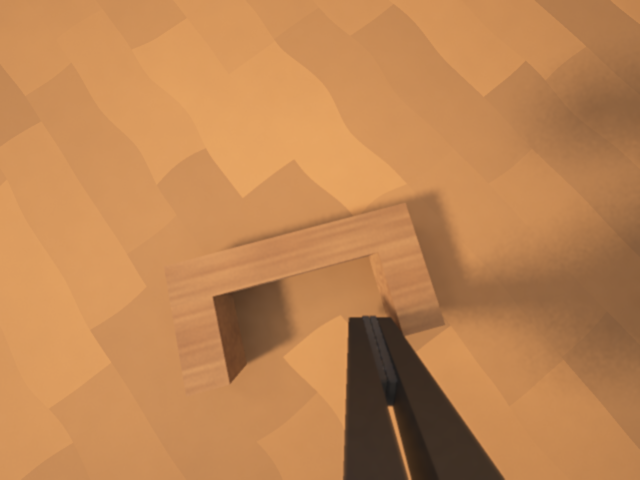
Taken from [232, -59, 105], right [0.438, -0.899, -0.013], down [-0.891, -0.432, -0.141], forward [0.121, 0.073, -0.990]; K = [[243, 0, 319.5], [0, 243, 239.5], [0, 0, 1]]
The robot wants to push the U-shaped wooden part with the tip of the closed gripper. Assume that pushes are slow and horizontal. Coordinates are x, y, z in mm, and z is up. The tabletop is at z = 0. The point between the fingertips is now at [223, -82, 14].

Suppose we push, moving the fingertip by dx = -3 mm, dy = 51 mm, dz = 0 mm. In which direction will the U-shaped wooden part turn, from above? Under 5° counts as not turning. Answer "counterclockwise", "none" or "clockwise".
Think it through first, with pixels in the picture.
The push goes from [368, 325] to [239, 270].
In the picture, it goes mostly left.
The center of mass is at [299, 277].
The push's line passes below the center of mass.
Pushing left, below the center of mass, turns it clockwise.
Answer: clockwise

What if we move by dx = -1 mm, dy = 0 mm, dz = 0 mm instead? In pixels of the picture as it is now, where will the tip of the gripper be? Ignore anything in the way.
[367, 327]

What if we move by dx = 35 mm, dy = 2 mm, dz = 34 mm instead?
[448, 214]
